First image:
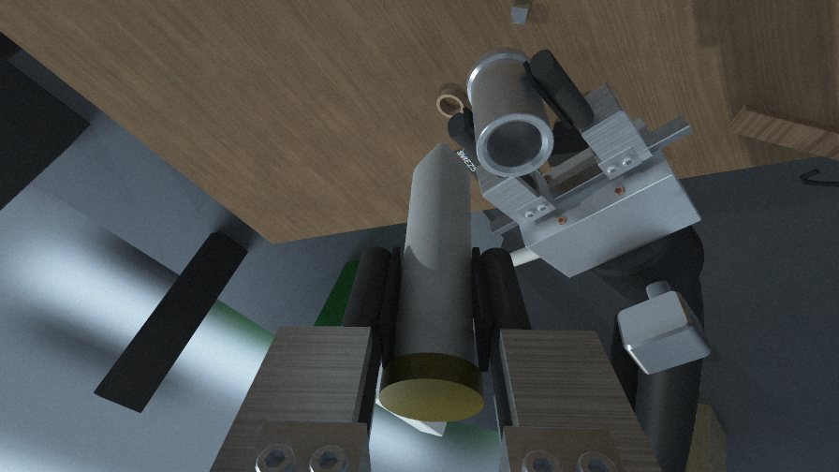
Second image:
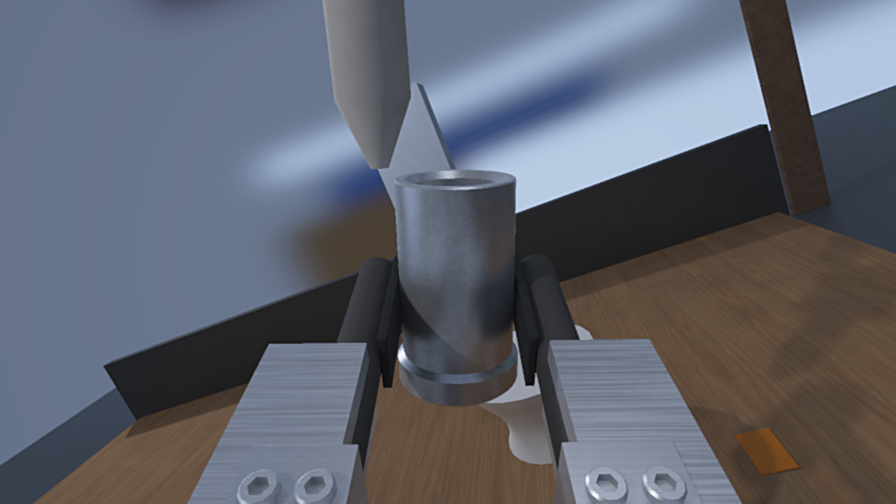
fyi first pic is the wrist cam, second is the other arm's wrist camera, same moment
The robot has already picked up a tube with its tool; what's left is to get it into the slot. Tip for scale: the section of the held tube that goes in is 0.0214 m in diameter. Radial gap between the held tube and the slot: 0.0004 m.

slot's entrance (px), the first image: (514, 147)
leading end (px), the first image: (442, 148)
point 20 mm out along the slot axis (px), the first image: (521, 179)
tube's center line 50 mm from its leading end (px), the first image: (438, 238)
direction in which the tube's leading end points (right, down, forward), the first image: [0.06, -0.73, 0.68]
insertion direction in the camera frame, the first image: [0.03, -0.72, 0.69]
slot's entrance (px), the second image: (454, 177)
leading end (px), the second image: (379, 167)
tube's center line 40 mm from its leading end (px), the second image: (365, 17)
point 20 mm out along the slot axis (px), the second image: (453, 94)
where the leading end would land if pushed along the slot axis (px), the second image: (379, 169)
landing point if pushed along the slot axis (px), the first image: (442, 147)

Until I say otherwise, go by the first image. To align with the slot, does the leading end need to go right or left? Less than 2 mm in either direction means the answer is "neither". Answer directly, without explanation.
right

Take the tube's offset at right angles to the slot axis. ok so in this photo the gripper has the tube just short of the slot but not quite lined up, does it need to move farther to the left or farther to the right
farther to the right

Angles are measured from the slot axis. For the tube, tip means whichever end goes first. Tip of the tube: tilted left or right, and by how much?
Right by 2°
